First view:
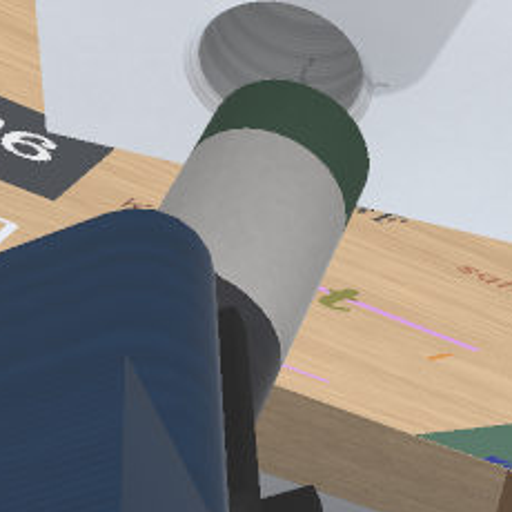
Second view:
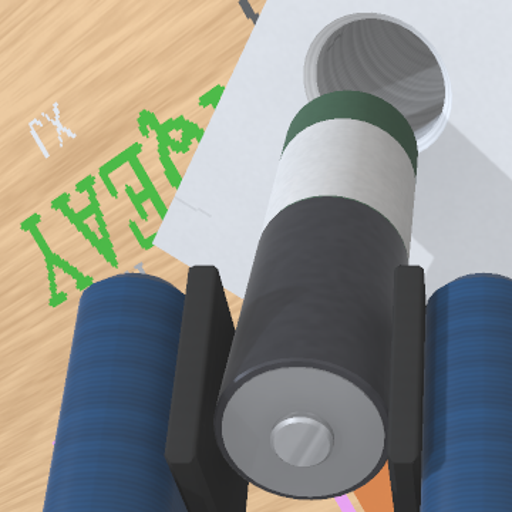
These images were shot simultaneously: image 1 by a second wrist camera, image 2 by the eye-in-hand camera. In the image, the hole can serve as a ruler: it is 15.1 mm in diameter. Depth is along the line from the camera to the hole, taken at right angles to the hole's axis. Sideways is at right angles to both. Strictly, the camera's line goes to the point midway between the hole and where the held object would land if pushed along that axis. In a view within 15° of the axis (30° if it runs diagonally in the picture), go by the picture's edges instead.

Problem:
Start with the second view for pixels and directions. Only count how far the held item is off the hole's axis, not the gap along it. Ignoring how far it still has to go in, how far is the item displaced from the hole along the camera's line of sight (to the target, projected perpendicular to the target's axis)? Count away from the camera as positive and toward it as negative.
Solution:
+2.9 mm
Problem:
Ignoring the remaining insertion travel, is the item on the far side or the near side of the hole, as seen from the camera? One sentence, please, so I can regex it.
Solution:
It is on the far side.
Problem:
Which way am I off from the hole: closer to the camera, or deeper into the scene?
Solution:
Deeper into the scene.
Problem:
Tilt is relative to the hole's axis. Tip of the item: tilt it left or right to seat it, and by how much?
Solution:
Right by 11.5°
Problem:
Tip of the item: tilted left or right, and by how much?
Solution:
Left by 11.5°
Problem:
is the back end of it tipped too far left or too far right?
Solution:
right
